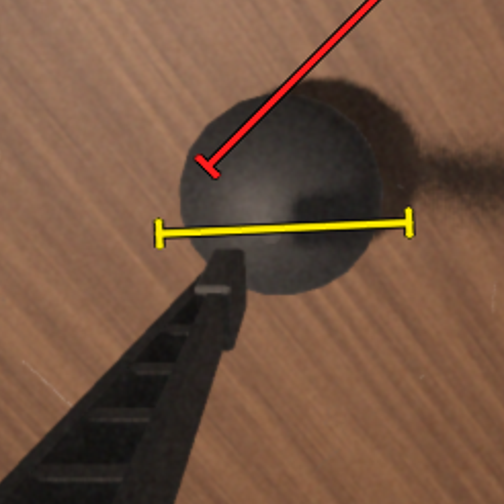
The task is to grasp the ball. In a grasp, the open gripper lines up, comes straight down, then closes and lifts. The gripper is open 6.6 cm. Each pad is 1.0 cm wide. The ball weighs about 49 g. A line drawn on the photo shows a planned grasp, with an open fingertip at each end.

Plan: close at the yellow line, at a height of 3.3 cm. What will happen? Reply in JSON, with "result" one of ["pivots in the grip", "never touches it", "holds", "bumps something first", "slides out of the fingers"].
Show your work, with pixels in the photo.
Open fingertips: (159, 233) and (409, 222)
Way in: clear.
The fingers overlap it by 2.1 cm from their tips.
Width at the pads: 5.0 cm
Once gripped, the pads press on it about 10° from head-on.
Weight: about 49 g
Center of mass: (282, 194), 0.7 cm horizontally from the middle of where it's gripped
The pads can hold that.
Answer: {"result": "holds"}
